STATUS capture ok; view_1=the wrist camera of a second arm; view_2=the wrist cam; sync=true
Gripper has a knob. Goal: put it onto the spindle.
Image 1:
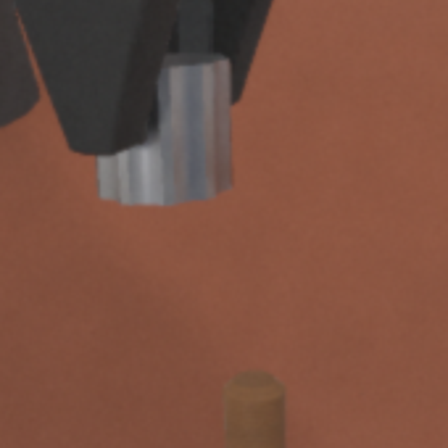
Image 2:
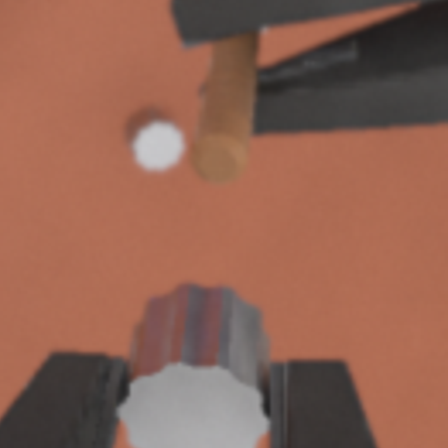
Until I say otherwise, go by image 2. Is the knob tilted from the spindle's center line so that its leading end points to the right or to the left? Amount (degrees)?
1 degree left
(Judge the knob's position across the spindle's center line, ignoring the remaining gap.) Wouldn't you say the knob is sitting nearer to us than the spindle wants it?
No
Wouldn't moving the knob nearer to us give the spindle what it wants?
Yes
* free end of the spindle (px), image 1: (253, 378)
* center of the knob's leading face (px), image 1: (164, 187)
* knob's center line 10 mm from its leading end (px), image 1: (160, 99)
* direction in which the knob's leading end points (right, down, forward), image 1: [0.00, 0.95, 0.31]
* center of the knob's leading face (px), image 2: (201, 336)
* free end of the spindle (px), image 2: (218, 164)
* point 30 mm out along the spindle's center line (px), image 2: (196, 305)
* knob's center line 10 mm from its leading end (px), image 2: (196, 393)
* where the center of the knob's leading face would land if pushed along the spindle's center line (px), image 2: (216, 233)
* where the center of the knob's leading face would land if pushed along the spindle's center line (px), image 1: (174, 365)
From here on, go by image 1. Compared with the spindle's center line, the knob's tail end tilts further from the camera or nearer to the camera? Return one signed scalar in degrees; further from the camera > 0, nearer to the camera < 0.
-1
